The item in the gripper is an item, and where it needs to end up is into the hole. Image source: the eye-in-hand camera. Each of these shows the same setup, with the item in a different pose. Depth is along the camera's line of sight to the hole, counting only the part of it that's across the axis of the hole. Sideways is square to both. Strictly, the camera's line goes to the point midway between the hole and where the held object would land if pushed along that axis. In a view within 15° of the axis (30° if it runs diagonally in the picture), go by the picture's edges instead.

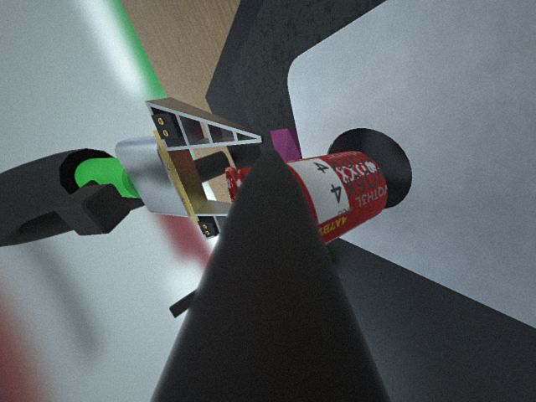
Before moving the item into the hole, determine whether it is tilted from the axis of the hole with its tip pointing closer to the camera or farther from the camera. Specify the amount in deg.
6 degrees closer
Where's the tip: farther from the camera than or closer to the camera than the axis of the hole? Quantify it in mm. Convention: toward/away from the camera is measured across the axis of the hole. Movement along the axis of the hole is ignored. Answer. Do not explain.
4.2 mm closer
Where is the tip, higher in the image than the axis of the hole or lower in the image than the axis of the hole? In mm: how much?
3.7 mm lower
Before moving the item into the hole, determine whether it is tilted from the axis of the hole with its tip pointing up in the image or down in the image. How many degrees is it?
12 degrees down

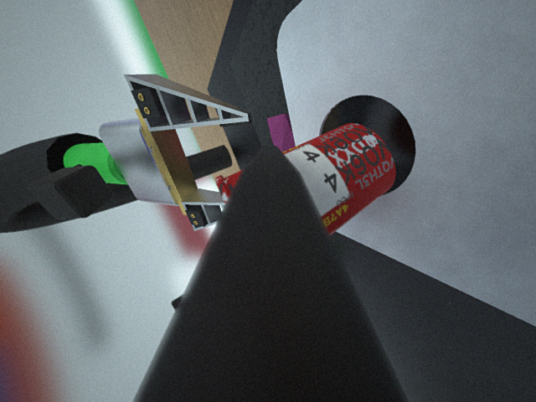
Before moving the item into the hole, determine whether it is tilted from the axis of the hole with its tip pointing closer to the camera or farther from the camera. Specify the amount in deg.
17 degrees closer
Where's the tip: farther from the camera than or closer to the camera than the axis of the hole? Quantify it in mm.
3.5 mm closer
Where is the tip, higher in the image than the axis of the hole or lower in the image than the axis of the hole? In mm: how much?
4.3 mm lower
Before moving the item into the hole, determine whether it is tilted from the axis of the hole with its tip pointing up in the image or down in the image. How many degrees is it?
3 degrees up

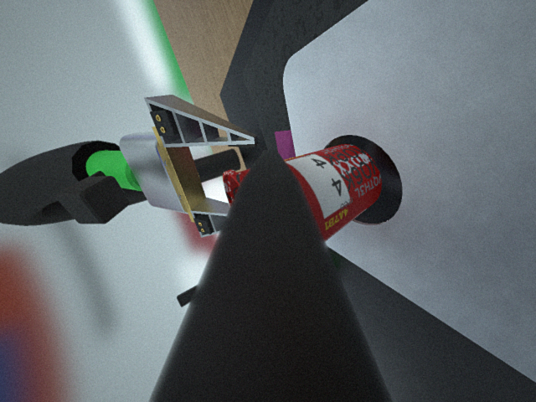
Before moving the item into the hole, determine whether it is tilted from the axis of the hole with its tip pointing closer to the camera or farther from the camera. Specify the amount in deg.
0 degrees
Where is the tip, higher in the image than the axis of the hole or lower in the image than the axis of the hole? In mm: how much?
2.8 mm higher
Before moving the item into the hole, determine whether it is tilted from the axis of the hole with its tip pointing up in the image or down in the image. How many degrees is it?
0 degrees

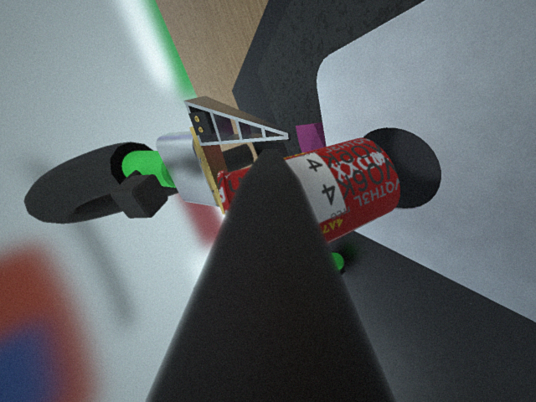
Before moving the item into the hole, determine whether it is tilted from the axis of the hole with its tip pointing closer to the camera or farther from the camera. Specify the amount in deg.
14 degrees closer
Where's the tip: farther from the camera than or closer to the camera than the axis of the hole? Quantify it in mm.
14.5 mm closer
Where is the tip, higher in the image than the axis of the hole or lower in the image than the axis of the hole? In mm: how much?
2.4 mm higher
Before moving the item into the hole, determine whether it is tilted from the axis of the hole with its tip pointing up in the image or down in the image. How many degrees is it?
8 degrees down

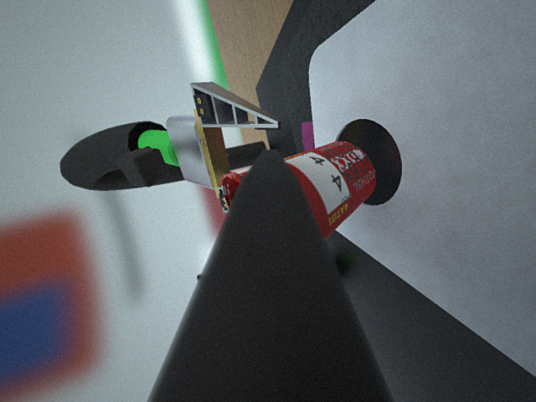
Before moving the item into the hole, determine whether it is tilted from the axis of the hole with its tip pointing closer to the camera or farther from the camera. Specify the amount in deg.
12 degrees farther
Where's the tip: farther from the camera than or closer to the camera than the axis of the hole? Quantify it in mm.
1.7 mm closer
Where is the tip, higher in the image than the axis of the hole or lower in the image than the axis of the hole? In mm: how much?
1.8 mm lower
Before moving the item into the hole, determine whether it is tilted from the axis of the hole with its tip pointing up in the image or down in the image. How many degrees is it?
11 degrees up
